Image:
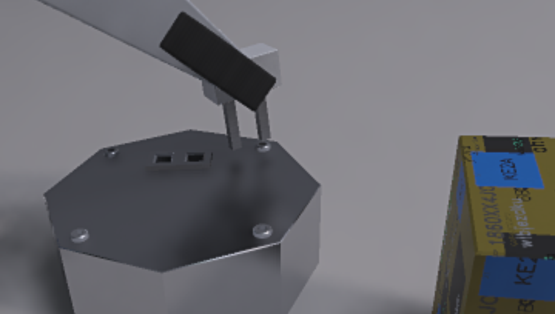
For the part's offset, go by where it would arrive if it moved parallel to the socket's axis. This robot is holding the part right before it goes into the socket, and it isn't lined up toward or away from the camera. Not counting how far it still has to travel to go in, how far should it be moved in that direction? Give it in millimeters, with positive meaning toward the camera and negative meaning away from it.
+2.3 mm

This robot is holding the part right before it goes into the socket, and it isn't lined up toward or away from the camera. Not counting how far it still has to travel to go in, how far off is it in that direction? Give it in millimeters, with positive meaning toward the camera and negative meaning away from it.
-2.3 mm

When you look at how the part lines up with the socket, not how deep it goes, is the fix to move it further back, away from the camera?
No

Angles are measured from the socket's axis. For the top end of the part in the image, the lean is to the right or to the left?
left

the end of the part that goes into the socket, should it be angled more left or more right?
left

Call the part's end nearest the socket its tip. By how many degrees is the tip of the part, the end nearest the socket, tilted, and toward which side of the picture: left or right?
6° to the right

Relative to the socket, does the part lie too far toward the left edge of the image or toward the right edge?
It lies too far toward the right edge.

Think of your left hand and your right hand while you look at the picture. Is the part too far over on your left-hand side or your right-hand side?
It's too far over on the right-hand side.

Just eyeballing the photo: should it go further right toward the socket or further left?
It should go further left.

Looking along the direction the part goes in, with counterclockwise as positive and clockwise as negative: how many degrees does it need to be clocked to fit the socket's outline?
-26°
